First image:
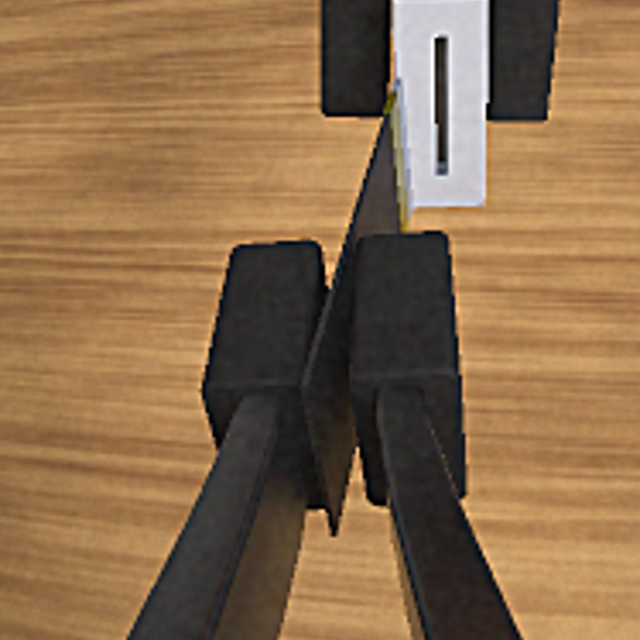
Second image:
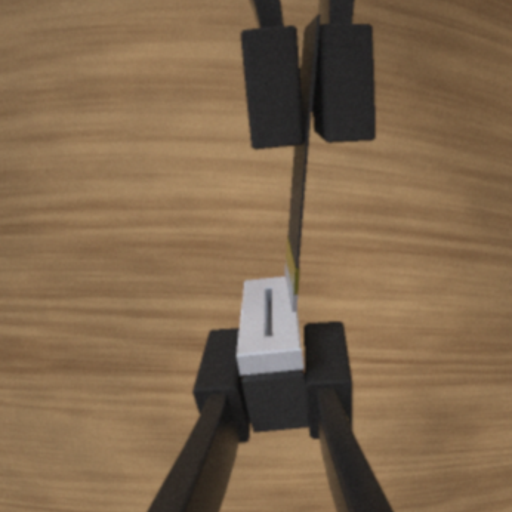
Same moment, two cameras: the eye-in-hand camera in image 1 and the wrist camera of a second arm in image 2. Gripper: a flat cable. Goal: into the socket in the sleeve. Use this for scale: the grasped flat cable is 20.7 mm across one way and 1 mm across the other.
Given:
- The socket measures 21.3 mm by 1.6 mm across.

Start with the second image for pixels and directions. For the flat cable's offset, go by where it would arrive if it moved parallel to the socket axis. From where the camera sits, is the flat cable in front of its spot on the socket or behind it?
behind
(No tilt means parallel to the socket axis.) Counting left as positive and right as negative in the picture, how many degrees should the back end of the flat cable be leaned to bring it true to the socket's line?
8°
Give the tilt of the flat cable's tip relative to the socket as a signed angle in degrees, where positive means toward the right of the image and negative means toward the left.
-8°
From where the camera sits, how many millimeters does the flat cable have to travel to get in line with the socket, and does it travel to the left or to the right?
5.4 mm, to the left
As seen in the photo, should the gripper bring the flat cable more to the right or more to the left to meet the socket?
It should bring it more to the left.
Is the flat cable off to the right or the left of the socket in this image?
The right
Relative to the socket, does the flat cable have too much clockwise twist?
No.
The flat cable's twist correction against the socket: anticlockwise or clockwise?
The twist correction is clockwise.
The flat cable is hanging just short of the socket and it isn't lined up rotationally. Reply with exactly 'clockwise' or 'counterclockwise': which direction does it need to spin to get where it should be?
clockwise
